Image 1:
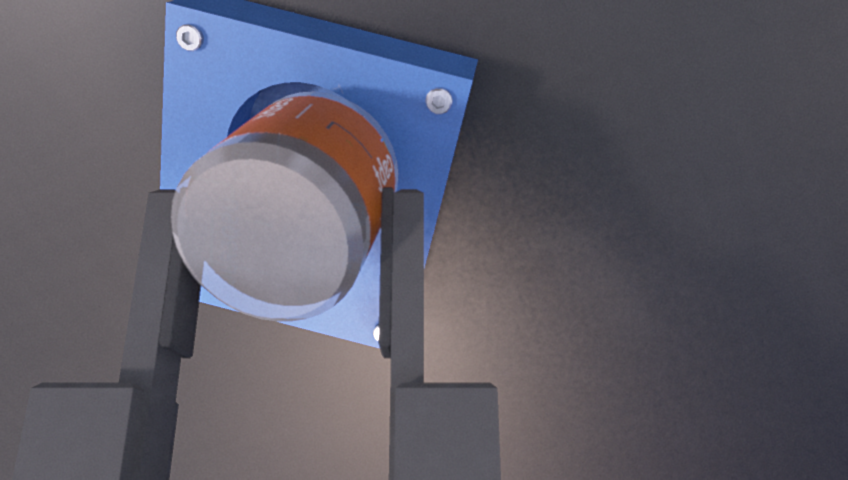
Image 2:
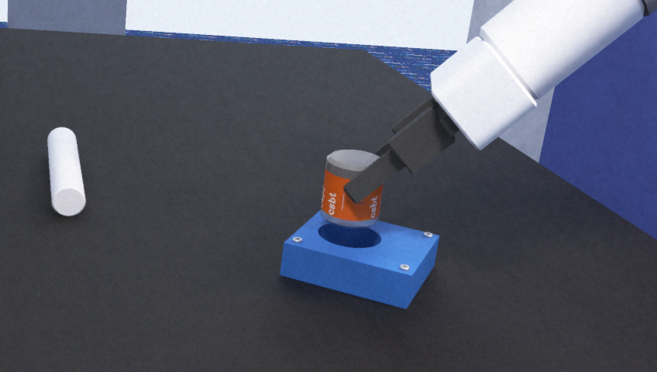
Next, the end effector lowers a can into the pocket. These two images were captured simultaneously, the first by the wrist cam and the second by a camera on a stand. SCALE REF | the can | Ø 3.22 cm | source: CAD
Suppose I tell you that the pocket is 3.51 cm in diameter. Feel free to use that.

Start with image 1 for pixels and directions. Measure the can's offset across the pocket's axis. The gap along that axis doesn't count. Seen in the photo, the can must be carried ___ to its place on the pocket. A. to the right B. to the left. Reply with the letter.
B
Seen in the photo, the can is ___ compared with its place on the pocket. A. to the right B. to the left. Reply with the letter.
A
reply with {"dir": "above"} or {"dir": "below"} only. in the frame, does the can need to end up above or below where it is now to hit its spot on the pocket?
{"dir": "below"}
